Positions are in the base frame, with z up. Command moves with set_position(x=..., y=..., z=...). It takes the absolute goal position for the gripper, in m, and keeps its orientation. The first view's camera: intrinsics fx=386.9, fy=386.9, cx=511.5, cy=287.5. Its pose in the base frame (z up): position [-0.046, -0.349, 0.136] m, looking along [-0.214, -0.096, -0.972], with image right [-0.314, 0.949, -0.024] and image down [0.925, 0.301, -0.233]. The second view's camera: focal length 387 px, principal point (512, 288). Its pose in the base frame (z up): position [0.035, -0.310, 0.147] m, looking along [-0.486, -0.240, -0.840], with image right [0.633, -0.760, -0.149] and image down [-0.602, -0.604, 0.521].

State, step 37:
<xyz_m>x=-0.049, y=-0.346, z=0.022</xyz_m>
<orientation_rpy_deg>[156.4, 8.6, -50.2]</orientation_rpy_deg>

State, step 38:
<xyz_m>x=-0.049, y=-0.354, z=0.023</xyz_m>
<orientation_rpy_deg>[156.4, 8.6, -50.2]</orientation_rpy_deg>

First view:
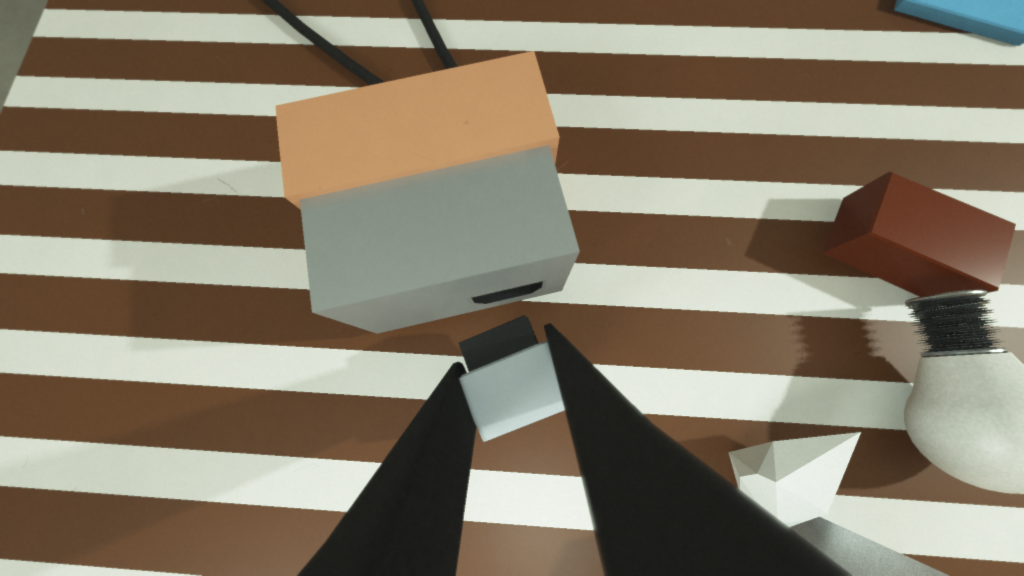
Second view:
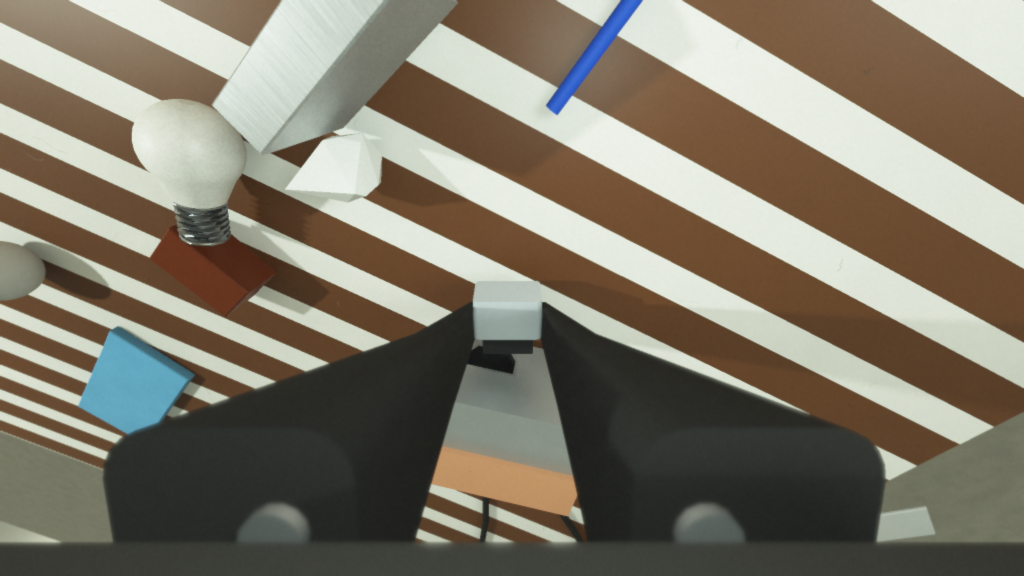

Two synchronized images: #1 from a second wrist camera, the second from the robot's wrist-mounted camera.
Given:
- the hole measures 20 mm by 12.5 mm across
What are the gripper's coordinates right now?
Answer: x=-0.049, y=-0.354, z=0.023
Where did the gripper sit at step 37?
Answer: x=-0.049, y=-0.346, z=0.022
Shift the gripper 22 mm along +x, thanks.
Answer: set_position(x=-0.027, y=-0.354, z=0.023)
